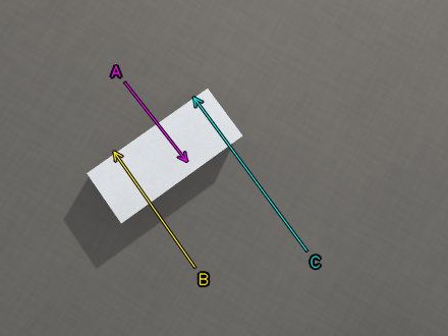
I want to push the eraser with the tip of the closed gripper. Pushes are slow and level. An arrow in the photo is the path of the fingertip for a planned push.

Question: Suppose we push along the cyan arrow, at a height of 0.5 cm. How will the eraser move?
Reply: It slides, and turns counterclockwise by about 40° (seen from above).
